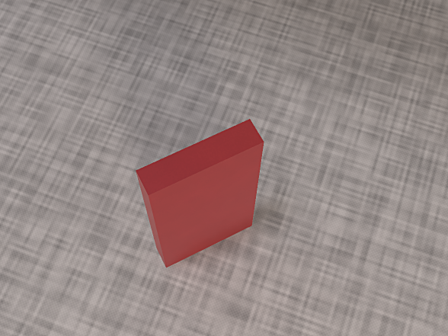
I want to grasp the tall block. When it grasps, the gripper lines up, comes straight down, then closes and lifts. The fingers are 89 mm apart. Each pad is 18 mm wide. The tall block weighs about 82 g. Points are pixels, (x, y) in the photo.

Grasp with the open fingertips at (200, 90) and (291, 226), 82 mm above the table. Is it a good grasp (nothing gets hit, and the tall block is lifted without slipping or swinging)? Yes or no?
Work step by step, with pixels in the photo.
Way in: clear.
The fingers overlap it by 33 mm from their tips.
Width at the pads: 15 mm
Once gripped, the pads press on it head-on.
Weight: about 82 g
Center of mass: (202, 202), 25 mm horizontally from the middle of where it's gripped
The pads can hold that.
Answer: Yes
